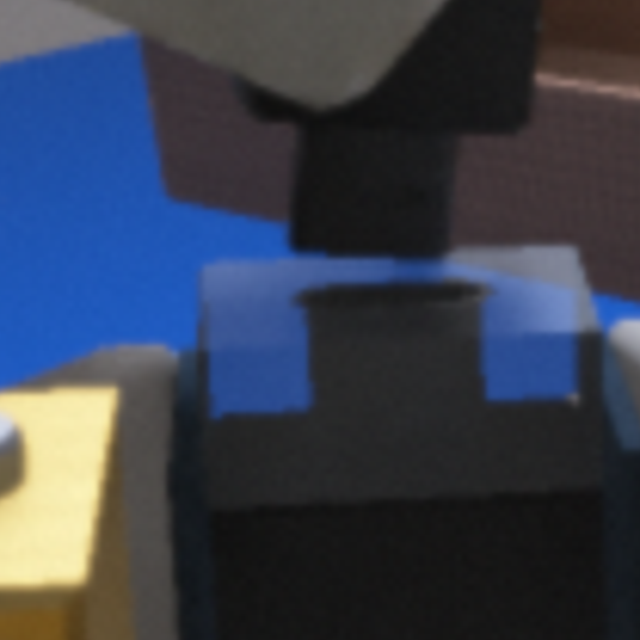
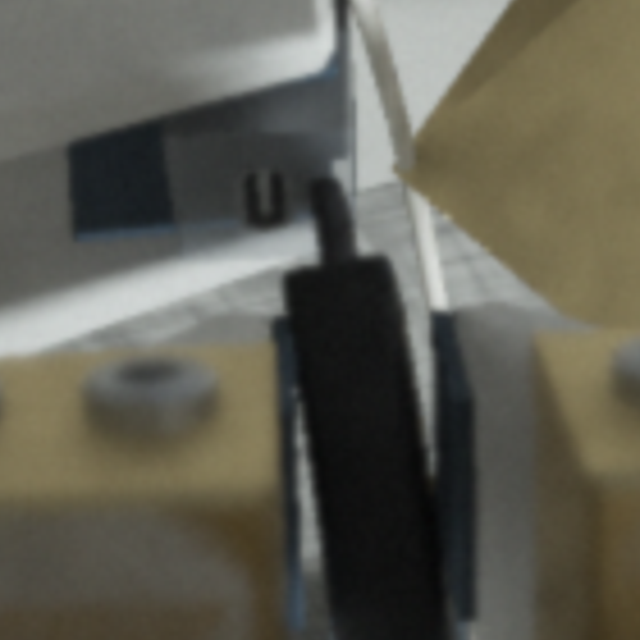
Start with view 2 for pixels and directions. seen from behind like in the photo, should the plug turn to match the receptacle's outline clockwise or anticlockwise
clockwise

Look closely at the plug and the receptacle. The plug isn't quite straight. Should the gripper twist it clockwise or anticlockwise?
clockwise

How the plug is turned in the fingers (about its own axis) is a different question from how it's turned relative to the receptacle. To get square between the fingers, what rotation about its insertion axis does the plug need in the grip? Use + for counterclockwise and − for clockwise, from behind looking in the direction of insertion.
-6.7°

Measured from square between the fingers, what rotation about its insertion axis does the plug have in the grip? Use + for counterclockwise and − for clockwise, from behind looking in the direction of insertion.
6.7°

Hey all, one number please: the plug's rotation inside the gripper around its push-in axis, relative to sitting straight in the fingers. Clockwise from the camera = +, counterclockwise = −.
-6.7°

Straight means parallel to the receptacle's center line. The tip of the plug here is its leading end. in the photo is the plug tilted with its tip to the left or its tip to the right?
left

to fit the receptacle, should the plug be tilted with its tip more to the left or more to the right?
right

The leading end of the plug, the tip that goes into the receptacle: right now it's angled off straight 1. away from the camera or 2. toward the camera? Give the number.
2

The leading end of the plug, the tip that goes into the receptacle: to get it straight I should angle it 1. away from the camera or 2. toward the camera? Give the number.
1

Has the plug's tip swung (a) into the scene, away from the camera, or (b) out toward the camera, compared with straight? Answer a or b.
b

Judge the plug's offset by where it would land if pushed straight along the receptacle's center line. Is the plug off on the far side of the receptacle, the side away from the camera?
No

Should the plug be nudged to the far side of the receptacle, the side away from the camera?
Yes

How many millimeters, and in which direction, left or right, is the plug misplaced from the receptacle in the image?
4.6 mm, right

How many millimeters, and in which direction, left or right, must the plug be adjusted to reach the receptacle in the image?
4.6 mm, left

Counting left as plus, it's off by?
-4.6 mm
